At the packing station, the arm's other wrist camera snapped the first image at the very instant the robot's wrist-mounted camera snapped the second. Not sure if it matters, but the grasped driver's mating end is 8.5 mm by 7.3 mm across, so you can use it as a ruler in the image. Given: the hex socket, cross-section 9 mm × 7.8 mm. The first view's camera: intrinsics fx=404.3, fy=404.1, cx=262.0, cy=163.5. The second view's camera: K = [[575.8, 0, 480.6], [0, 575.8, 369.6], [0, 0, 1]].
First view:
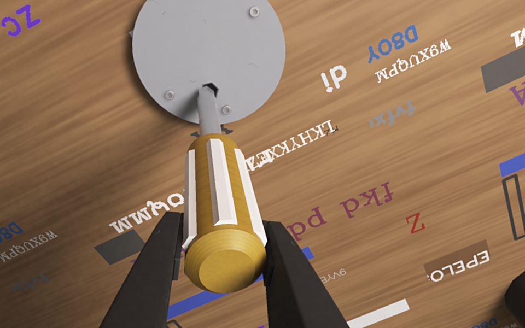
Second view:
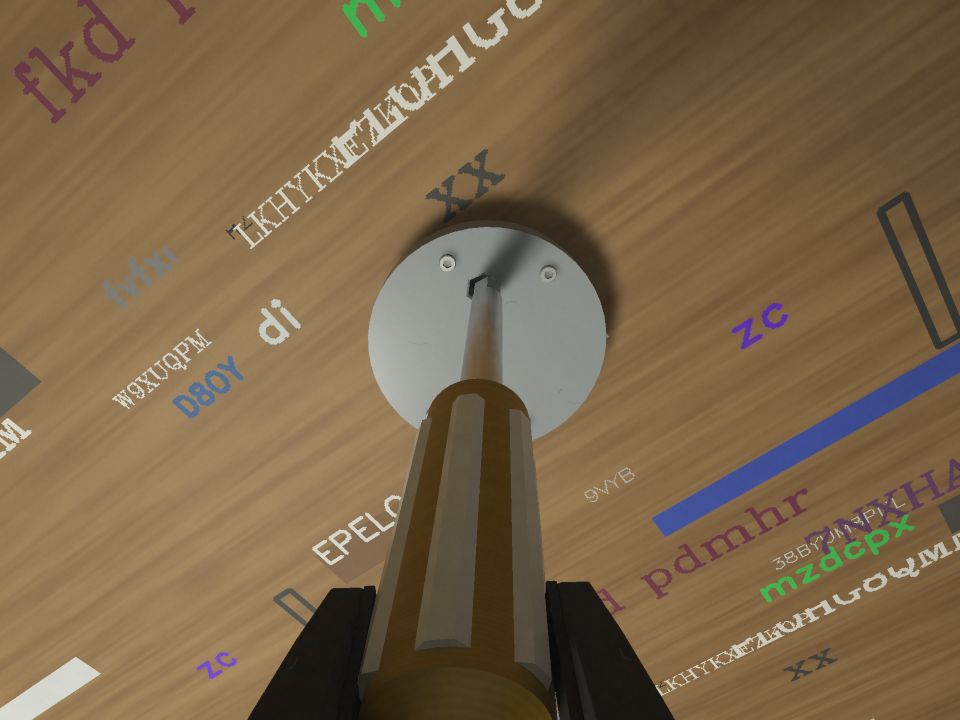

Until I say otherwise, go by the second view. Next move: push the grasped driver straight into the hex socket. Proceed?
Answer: Not yet. Tilt the grasped driver's back end 4° right, pivoting on its leading end. Twist it 7° clockwise, as seen from its back end. Shift the grasped driver 2 mm left. Then push it straight in.
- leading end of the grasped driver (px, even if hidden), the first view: (205, 93)
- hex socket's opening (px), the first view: (209, 91)
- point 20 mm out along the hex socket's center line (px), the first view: (208, 105)
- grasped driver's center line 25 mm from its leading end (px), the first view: (207, 110)
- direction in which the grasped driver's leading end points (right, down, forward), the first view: [-0.16, -0.45, 0.88]
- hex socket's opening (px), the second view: (482, 289)
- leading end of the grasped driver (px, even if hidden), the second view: (487, 289)
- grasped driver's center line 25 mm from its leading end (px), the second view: (485, 321)
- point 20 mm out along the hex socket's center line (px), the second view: (484, 310)
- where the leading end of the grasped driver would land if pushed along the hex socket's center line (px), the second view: (487, 287)
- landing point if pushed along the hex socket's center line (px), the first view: (206, 92)
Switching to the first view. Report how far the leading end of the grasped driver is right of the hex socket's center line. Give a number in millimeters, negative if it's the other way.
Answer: -2
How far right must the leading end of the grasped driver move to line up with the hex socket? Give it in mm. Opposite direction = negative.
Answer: 2
